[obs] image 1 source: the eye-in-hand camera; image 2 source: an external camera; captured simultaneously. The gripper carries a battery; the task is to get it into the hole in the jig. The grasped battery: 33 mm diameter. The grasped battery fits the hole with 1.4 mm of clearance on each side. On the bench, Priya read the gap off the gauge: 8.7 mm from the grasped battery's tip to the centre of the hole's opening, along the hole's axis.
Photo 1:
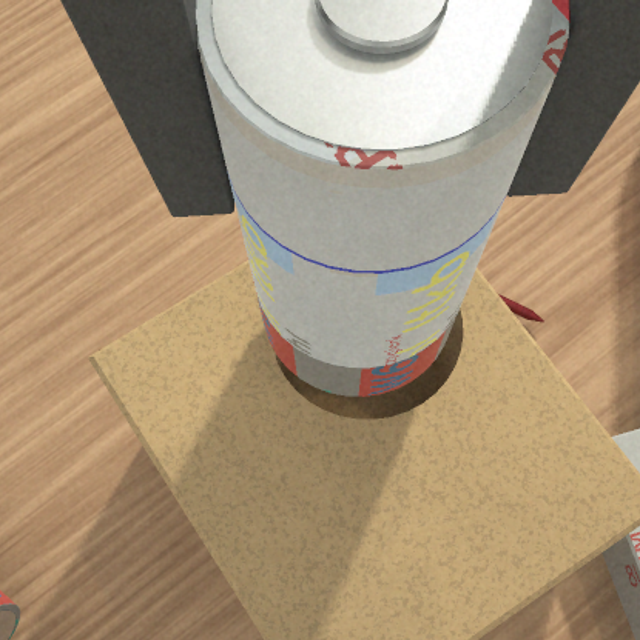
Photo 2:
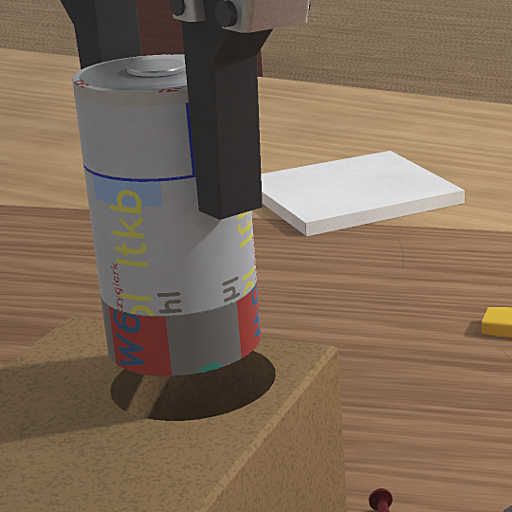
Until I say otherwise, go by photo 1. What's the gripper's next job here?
Move the battery 0.20 cm right. Then push it straight in.
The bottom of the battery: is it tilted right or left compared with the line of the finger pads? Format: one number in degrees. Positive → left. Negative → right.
0
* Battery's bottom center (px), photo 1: (357, 307)
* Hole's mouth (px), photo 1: (366, 327)
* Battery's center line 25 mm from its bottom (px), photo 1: (363, 227)
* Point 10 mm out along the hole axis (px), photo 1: (369, 303)
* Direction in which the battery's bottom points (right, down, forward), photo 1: [0.02, 0.22, 0.98]
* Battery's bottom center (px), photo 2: (185, 342)
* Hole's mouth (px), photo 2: (194, 380)
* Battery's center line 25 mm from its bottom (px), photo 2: (174, 236)
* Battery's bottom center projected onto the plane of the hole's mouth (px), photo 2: (189, 377)
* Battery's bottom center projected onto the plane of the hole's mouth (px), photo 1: (355, 327)
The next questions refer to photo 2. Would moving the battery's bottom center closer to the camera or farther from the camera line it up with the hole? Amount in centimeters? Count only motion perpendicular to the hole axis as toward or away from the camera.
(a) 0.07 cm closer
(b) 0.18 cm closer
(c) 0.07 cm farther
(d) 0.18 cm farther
b
